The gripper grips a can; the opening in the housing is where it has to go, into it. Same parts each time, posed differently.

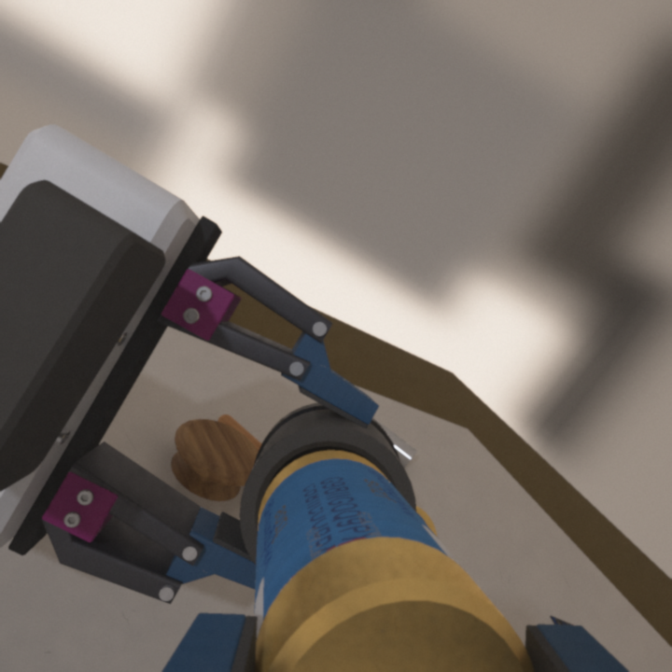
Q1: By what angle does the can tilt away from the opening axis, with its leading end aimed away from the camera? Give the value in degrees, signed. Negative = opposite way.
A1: -1
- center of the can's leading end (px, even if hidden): (328, 518)
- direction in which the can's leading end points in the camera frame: [-0.14, 0.00, 0.99]

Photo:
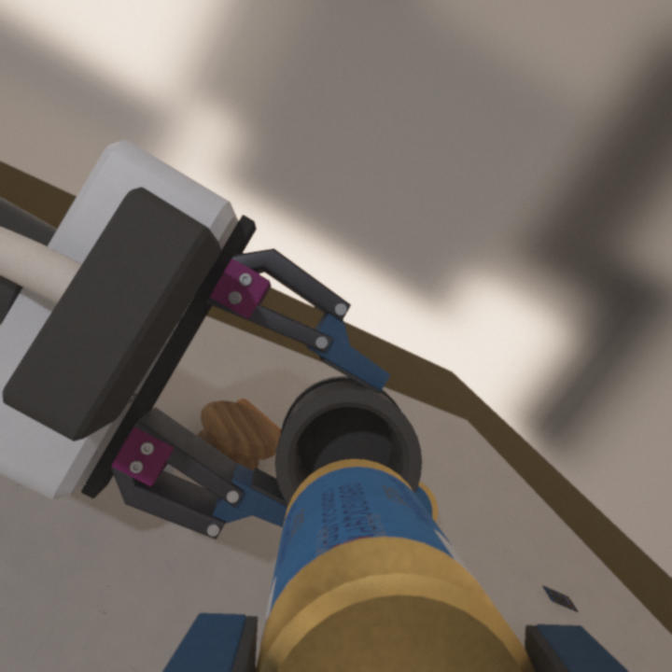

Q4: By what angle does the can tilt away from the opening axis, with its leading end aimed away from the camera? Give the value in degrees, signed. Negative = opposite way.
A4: 2
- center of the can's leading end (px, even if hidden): (353, 527)
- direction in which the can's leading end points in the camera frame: [-0.04, 0.04, 1.00]

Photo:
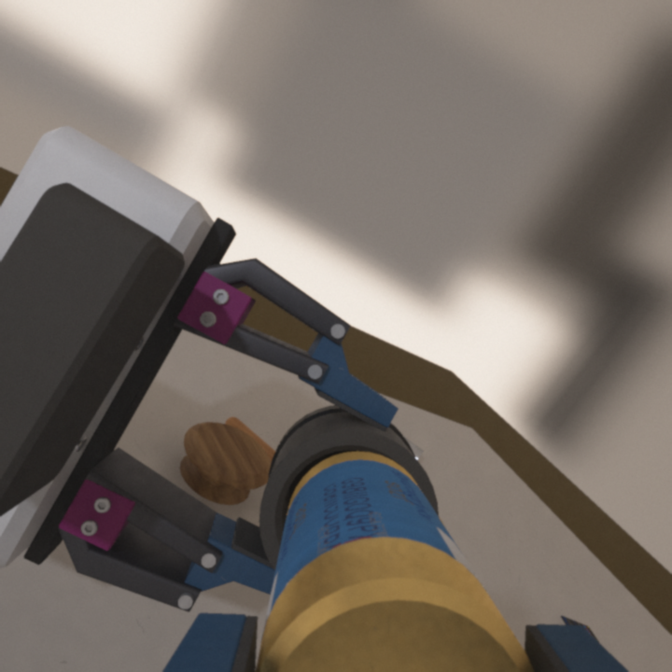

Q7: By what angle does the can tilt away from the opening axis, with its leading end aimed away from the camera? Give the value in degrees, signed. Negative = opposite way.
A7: 0
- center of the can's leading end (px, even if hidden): (357, 519)
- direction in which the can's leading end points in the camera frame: [-0.03, 0.00, 1.00]
